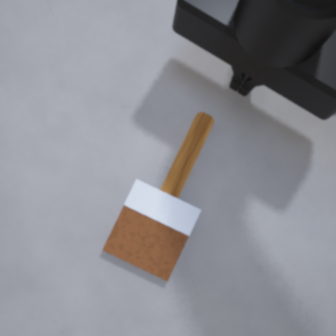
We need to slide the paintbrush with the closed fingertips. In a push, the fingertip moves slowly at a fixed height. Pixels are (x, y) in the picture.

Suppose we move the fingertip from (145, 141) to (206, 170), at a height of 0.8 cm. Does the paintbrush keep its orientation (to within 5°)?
No
